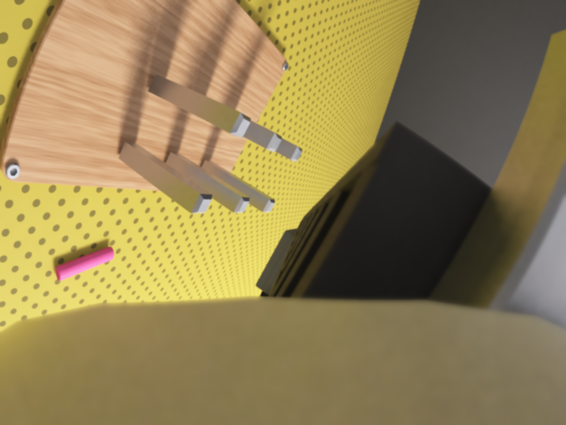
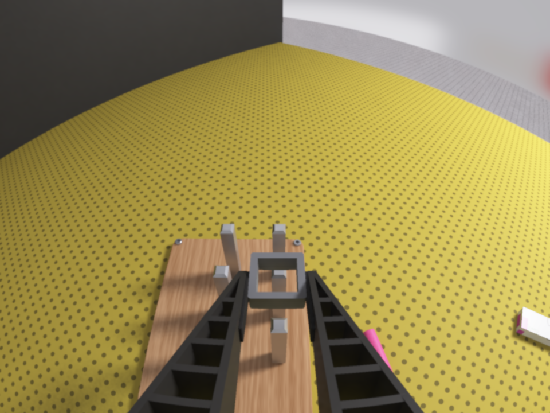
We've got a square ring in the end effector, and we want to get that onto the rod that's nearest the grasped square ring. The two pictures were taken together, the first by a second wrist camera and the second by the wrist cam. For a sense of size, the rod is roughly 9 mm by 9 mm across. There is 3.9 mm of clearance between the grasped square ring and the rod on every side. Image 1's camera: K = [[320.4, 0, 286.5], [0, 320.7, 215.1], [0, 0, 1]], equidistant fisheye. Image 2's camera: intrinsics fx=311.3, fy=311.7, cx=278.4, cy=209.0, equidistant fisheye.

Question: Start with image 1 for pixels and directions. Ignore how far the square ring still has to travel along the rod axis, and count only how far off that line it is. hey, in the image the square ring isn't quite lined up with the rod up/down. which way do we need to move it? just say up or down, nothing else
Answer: down
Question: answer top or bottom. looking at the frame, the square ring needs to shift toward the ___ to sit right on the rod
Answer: bottom
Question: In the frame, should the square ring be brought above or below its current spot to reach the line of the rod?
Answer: Below
